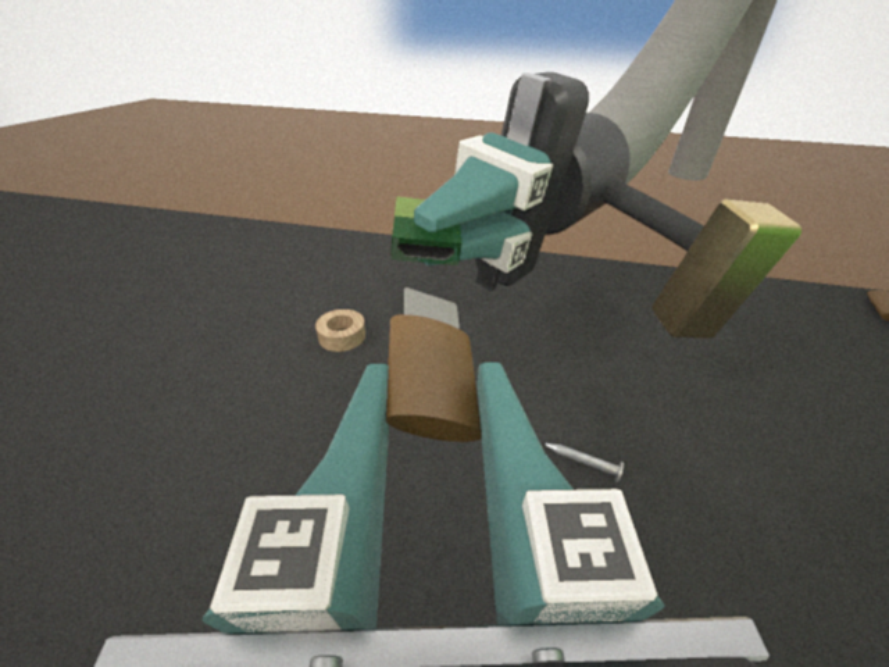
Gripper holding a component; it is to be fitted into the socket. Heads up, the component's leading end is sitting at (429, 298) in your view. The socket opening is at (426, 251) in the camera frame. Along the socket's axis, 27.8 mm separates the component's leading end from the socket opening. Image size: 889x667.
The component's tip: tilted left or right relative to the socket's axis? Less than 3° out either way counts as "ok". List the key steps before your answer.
Tip at (429, 298)
50 mm back along its center line: (435, 419)
If it were straight, that would be at (429, 416)
The difference has a component of 6.0 px right
At about 3.76 px/mm, that's 6.0 / 3.76 = 1.6 mm
Its rear end leans asin(1.6 / 50) = 2° that way, so its tip points left
=> ok
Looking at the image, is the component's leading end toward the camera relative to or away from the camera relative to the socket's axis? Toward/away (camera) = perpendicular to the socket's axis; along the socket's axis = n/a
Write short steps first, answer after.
Tip at (429, 298), socket at (426, 251)
Gap along the axis ≈ 27.8 mm
Pushed straight in, it lands at (429, 255)
Its miss has a component of 3.5 px away from the camera
Scale that way ≈ 2.13 px/mm
Offset = 3.5 / 2.13 = 1.6 mm
=> Away
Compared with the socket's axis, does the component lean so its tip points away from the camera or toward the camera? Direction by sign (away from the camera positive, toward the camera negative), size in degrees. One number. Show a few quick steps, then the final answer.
If it were straight, the component would be seen about 39° from end-on
It's seen about 40° from end-on
Its rear end leans 40 - 39 = 1° away from the camera, so its tip points toward the camera
=> -1
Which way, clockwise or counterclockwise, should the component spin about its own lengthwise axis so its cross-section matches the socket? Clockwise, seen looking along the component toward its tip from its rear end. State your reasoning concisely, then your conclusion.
Across its tip, its midline runs from (405, 290) to (452, 306)
Matched to the socket, that would run from (403, 296) to (455, 299)
So it's rolled about 18° clockwise
=> Counterclockwise
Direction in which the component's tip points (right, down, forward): [-0.06, -0.70, 0.71]
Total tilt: 2°
